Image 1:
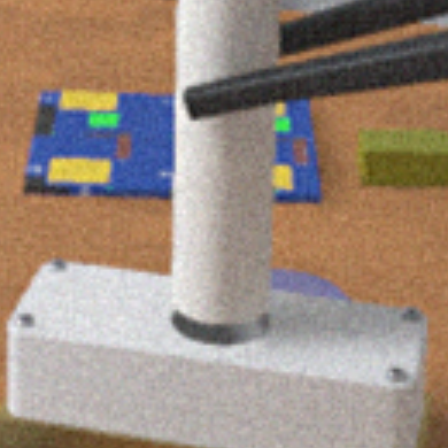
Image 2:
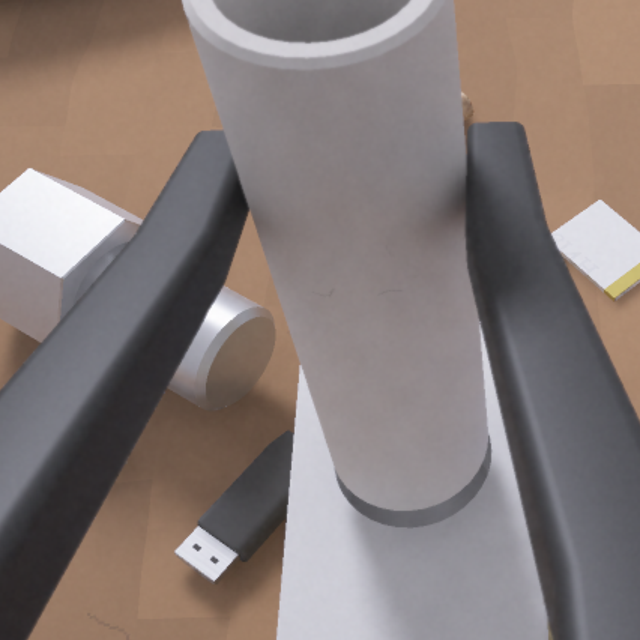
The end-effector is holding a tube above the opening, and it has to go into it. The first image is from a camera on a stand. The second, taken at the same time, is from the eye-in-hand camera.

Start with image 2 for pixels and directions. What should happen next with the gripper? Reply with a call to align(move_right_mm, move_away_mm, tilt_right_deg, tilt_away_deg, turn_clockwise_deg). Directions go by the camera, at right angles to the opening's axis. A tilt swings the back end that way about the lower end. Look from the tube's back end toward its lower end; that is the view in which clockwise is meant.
align(0.0, 0.1, 0, 0, 0)
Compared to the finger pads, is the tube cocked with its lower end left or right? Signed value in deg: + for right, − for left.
0
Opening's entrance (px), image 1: (220, 320)
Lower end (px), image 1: (220, 300)
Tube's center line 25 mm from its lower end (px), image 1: (222, 229)
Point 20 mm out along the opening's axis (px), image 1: (221, 264)
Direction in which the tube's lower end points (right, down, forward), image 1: [0.01, 0.96, 0.29]
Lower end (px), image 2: (410, 438)
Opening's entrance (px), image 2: (413, 454)
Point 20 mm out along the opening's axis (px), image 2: (403, 405)
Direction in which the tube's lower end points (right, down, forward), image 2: [-0.03, 0.59, 0.81]
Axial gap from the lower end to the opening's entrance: 7 mm
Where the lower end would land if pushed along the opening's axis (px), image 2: (413, 454)
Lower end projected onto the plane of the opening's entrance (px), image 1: (220, 320)
